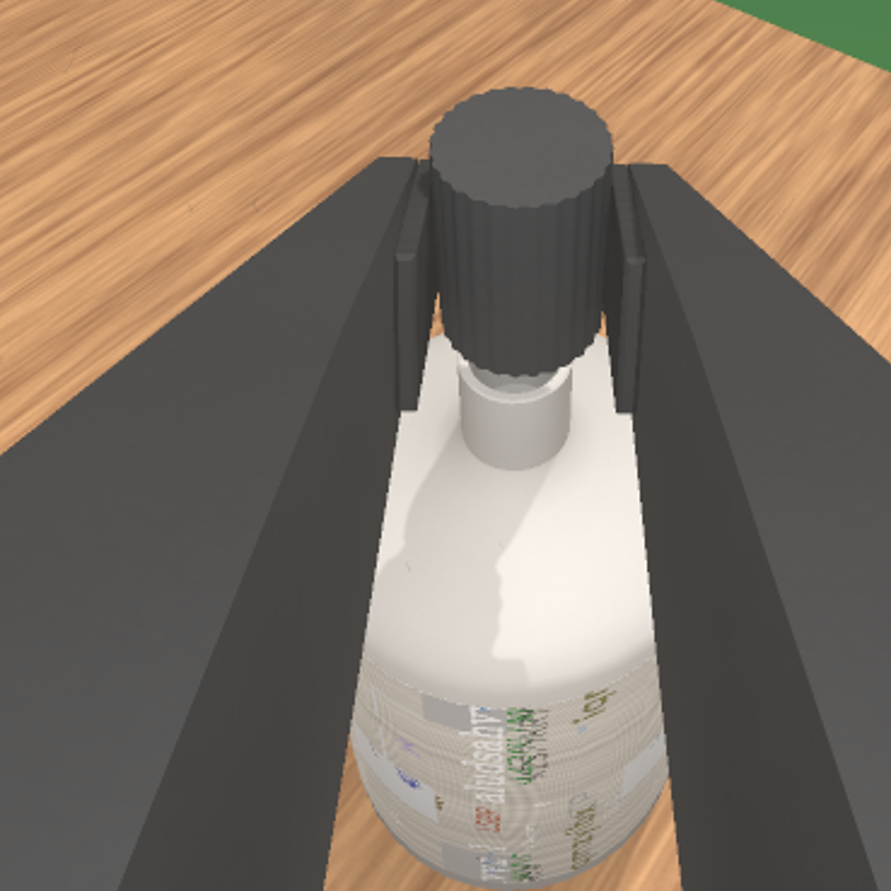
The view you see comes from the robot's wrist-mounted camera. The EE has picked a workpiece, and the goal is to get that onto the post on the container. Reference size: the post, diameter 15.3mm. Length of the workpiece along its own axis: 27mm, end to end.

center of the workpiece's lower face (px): (522, 311)
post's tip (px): (515, 354)
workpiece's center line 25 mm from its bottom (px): (521, 159)
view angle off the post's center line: 38°
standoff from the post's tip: 13.6 mm
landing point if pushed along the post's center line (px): (522, 380)
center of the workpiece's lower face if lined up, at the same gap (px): (514, 285)
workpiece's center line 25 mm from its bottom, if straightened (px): (521, 159)

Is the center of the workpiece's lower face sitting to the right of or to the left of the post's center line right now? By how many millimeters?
right, 0.9 mm

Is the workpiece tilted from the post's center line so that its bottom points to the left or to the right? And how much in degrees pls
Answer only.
0°

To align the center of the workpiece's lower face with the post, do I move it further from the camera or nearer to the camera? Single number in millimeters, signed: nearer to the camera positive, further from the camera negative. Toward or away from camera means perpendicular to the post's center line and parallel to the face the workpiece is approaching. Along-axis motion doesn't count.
-4.3

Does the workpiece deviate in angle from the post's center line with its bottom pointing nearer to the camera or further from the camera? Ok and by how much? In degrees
0°

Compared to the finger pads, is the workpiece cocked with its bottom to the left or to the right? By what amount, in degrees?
right, 1°
